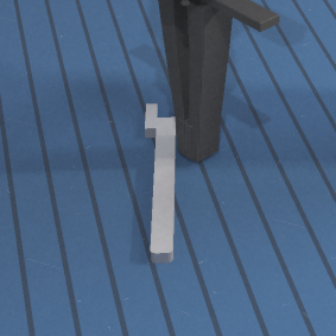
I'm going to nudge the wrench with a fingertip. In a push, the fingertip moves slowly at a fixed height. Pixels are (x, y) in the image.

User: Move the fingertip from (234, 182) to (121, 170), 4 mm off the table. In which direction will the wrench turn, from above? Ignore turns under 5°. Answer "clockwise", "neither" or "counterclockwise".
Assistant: clockwise
